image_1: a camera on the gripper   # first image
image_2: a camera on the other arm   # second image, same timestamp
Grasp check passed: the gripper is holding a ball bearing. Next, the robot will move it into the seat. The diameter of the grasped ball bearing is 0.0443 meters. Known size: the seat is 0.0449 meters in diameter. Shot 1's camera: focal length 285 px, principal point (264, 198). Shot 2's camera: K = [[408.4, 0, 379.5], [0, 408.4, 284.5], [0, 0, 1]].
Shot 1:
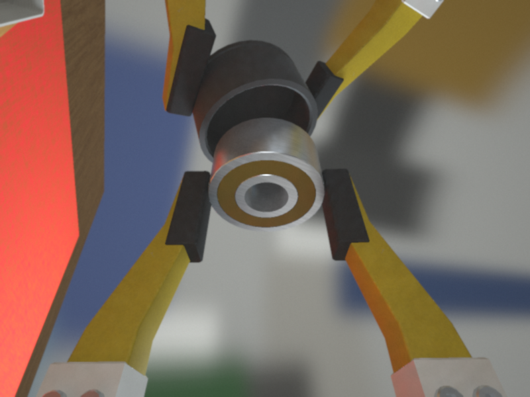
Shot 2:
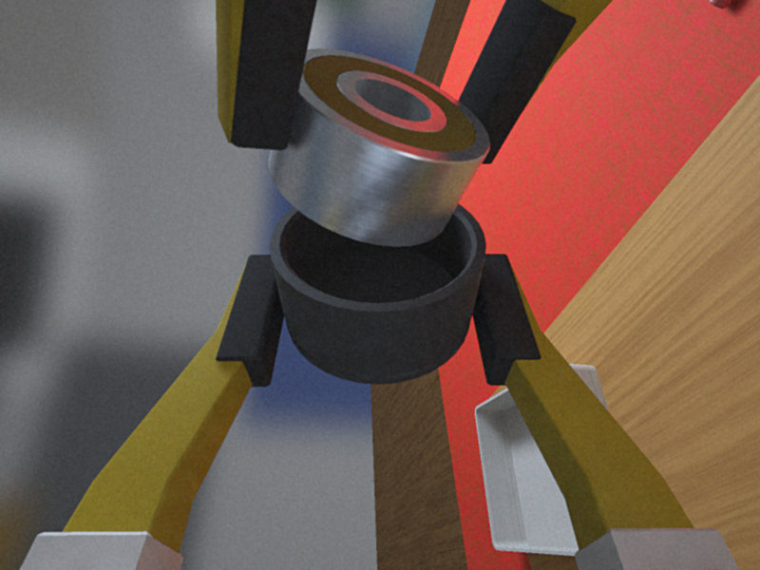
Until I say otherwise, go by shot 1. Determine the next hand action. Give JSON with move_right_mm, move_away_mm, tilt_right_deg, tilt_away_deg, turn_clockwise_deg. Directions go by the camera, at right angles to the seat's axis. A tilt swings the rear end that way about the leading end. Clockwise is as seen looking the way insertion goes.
{"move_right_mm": 2.5, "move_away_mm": -8.0, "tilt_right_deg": 13, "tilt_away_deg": 15, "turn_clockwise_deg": 0}
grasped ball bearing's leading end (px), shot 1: (265, 163)
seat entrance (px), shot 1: (260, 133)
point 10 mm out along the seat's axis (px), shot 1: (267, 150)
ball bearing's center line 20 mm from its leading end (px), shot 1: (266, 197)
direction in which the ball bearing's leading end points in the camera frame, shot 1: [-0.01, -0.74, 0.68]
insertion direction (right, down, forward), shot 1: [-0.29, -0.82, 0.50]
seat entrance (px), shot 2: (378, 234)
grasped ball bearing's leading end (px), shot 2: (363, 182)
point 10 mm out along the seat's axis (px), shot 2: (377, 197)
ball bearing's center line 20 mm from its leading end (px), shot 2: (393, 101)
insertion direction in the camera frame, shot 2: [0.00, 0.74, 0.68]
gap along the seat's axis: 9.7 mm
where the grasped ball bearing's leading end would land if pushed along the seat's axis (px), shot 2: (364, 216)
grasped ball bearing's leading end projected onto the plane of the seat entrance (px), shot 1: (259, 146)

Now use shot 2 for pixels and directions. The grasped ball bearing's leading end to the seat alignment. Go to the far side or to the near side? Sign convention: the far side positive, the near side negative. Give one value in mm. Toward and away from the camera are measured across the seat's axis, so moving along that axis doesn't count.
-7.7

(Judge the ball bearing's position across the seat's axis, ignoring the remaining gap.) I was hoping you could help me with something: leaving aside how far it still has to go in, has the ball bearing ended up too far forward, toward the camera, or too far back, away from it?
back
